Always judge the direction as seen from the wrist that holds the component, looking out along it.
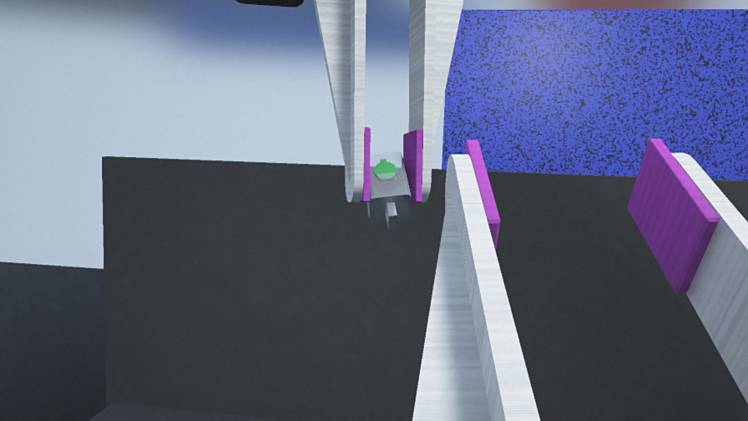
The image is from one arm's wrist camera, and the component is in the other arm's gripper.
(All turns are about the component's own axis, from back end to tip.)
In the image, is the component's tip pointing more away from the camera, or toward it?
Toward
